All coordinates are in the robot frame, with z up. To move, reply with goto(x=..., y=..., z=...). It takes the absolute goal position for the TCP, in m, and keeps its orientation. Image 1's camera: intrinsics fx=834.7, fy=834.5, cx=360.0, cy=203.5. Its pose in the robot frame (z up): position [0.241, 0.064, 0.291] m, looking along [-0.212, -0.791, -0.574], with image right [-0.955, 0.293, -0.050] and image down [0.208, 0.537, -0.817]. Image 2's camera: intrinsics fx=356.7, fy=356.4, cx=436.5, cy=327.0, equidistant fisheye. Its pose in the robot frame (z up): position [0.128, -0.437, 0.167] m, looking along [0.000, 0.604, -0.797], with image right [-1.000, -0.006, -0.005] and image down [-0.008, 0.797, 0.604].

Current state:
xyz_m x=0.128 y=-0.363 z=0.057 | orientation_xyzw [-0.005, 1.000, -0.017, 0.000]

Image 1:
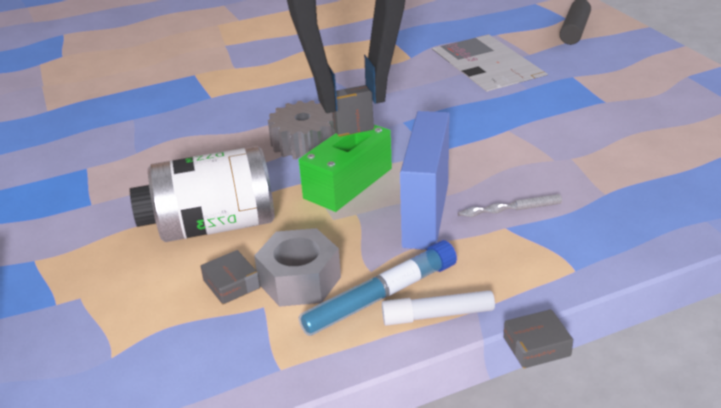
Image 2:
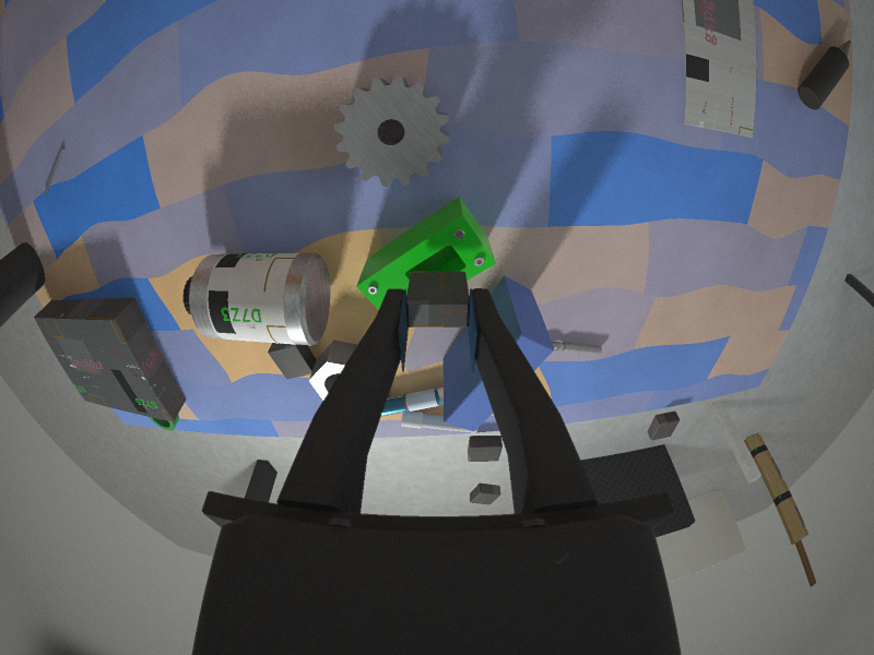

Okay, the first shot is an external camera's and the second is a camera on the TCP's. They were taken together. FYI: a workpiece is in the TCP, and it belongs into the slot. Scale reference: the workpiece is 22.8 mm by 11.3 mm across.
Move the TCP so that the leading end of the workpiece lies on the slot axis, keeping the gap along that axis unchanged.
goto(x=0.129, y=-0.365, z=0.057)
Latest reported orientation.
[-0.005, 1.000, -0.017, 0.000]
